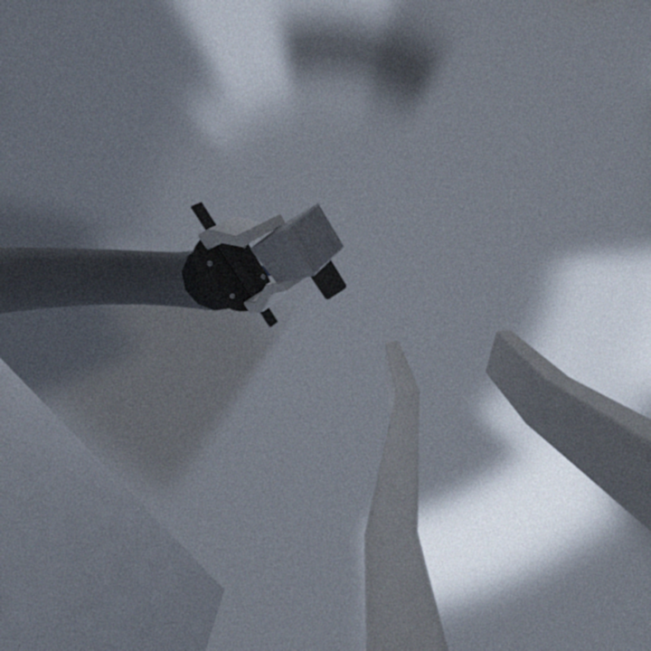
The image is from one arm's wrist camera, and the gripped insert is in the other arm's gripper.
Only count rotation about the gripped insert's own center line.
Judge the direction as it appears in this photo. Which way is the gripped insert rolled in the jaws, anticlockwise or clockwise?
Anticlockwise
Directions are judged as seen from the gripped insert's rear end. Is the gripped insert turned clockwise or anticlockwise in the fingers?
Clockwise
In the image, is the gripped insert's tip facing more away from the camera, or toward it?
Toward
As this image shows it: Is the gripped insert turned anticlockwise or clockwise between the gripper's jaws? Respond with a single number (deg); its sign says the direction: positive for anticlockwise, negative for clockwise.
8
